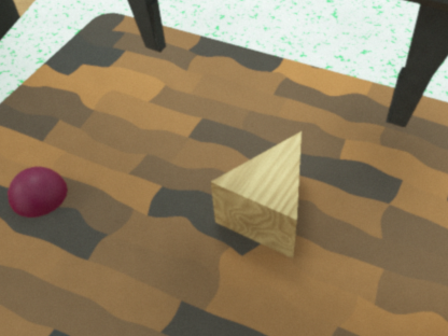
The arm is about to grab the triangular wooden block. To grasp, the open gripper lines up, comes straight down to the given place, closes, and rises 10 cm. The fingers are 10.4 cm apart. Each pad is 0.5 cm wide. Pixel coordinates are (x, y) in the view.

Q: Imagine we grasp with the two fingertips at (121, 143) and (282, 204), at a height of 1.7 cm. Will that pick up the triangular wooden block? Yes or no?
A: No
